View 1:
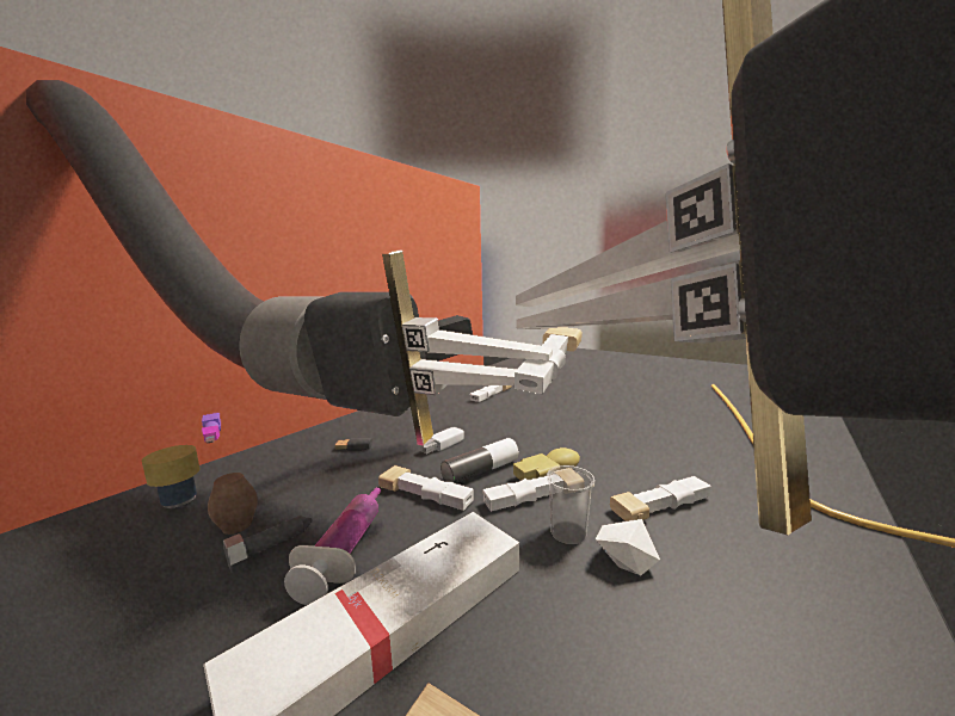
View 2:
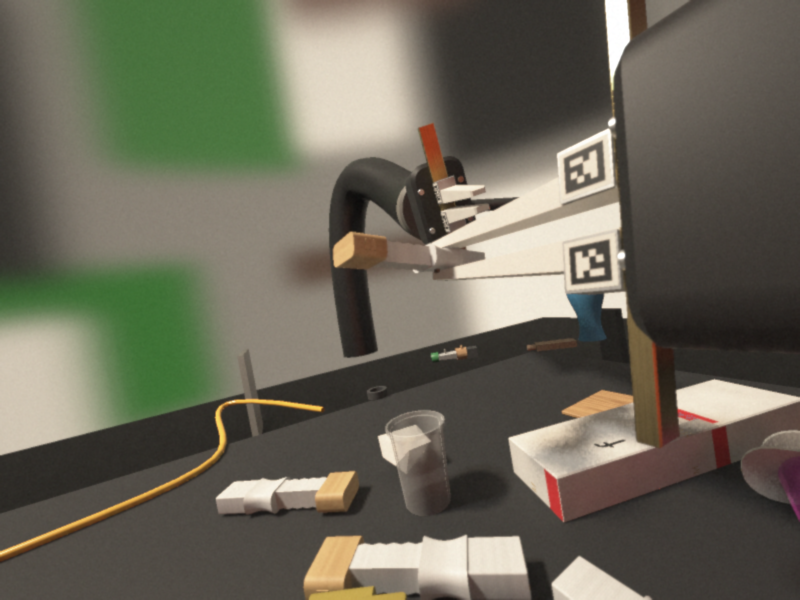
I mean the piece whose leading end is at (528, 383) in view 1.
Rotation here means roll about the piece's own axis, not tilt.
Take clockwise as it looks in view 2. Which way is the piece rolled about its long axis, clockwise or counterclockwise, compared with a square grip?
Counterclockwise
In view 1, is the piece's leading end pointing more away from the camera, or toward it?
Toward
